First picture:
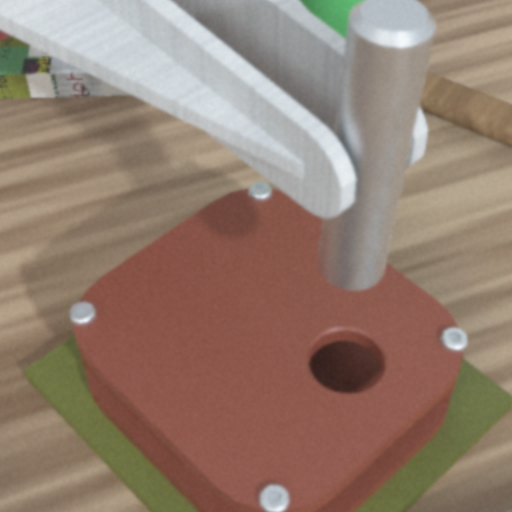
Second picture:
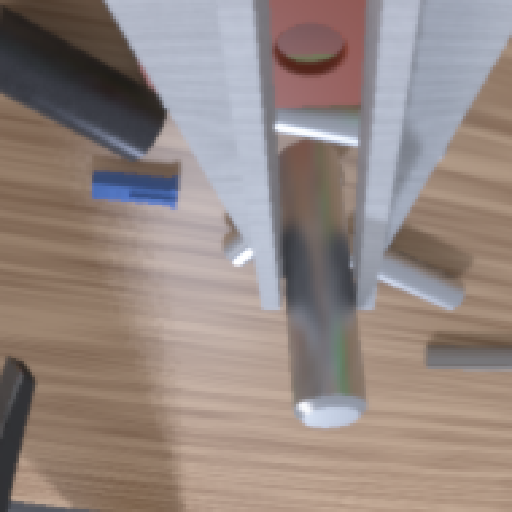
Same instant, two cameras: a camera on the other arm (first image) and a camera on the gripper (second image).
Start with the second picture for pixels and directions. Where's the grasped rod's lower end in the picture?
[306, 155]

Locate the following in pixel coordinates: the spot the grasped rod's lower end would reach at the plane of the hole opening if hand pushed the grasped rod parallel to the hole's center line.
[305, 49]

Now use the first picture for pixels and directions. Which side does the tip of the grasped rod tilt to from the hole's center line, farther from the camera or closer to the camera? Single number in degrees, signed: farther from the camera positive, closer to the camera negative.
-3

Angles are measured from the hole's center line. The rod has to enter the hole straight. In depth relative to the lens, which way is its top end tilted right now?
Away from the lens

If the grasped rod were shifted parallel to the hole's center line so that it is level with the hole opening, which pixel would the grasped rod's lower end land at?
[340, 360]

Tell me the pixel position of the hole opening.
[346, 359]

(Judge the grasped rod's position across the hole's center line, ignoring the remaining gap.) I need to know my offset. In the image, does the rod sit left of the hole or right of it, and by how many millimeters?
Left of it, 1.0 mm

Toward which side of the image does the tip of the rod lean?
Left

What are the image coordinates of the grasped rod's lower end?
[350, 269]

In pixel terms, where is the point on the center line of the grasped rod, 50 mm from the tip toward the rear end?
[392, 18]

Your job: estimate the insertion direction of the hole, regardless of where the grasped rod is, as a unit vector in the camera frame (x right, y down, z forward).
[0.00, 0.63, 0.78]

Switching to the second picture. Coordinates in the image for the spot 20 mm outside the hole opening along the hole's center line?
[311, 123]

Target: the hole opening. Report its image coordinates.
[310, 50]

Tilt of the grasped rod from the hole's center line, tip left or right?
left

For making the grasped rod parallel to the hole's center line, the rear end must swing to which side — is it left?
yes
